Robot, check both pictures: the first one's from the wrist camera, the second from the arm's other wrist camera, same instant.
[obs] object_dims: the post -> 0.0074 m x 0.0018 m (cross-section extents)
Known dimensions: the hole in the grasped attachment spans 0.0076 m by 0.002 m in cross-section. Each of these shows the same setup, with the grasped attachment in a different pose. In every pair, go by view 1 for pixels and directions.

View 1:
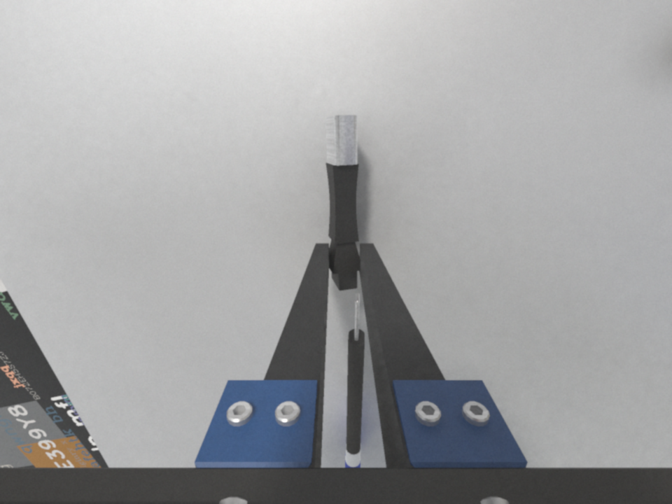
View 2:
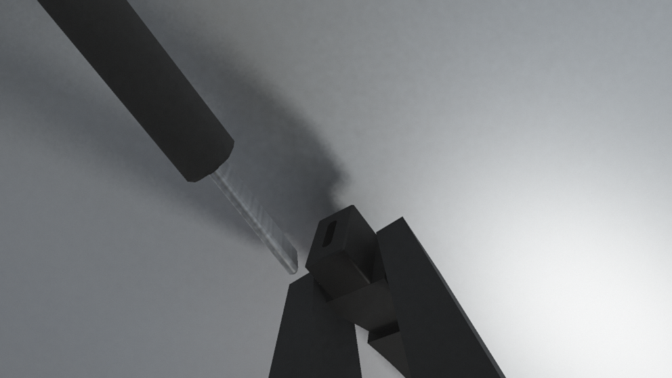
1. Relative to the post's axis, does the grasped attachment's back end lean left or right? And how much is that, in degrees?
2 deg left

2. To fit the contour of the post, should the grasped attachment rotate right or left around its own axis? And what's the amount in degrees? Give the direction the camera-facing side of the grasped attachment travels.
19 deg left

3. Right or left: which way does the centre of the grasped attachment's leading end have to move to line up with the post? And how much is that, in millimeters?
6.0 mm right

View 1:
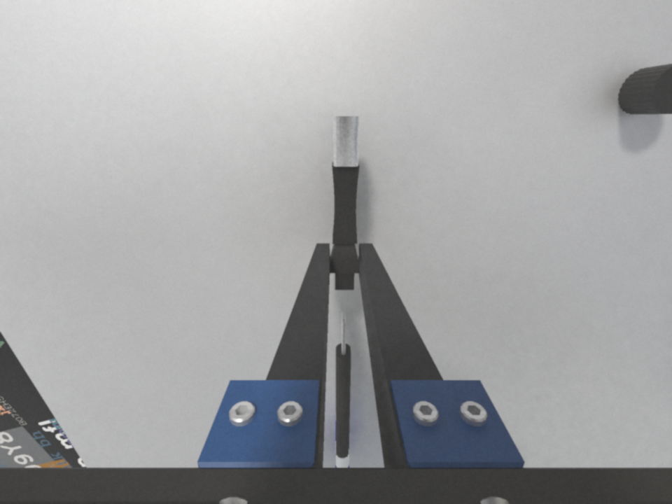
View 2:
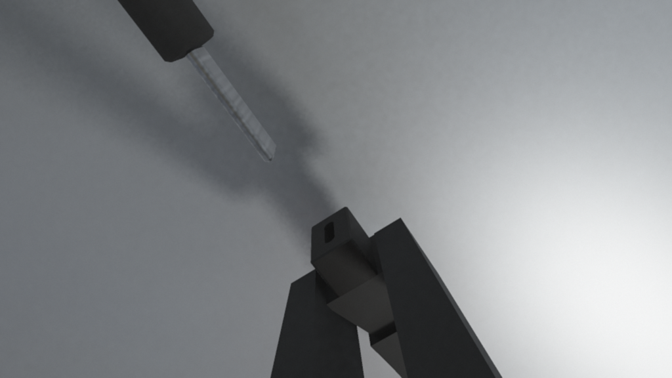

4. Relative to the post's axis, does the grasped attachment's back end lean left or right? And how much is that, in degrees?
0 deg

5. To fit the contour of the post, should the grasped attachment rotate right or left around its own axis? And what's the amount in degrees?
0 deg

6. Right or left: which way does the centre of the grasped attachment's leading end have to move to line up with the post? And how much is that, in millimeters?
0.0 mm
